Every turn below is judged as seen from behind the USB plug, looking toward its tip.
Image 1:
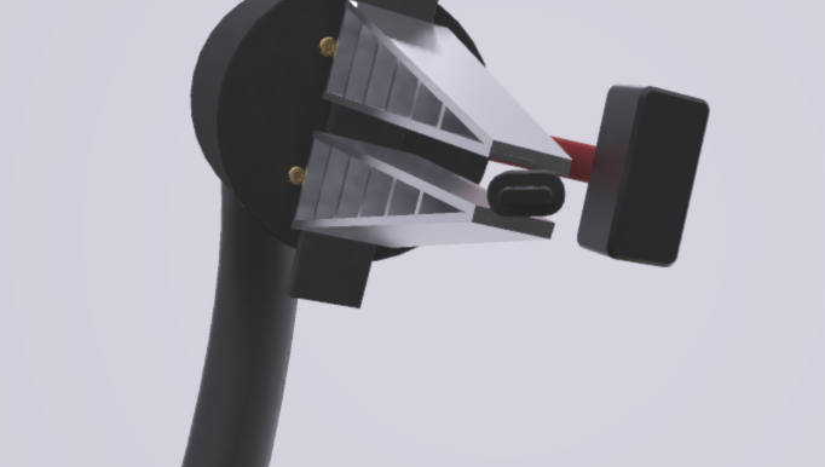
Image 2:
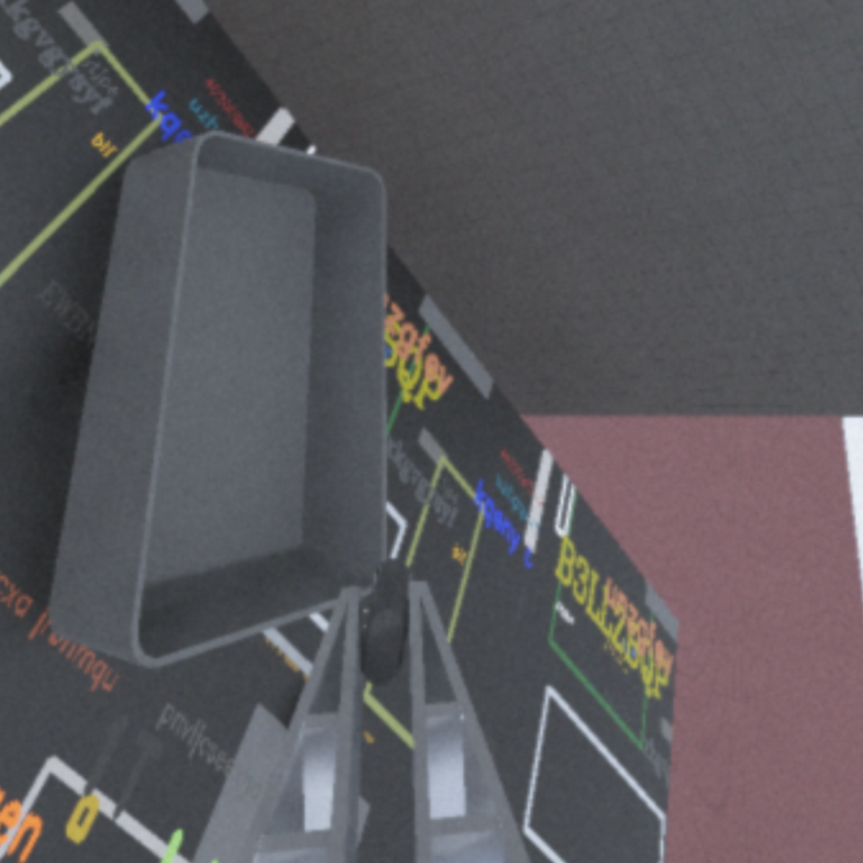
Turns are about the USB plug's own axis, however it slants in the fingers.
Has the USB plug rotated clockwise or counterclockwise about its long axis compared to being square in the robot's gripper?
Clockwise
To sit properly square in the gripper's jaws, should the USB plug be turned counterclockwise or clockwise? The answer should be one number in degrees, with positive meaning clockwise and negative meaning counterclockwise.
-16.3
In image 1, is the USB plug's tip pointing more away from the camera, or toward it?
Toward
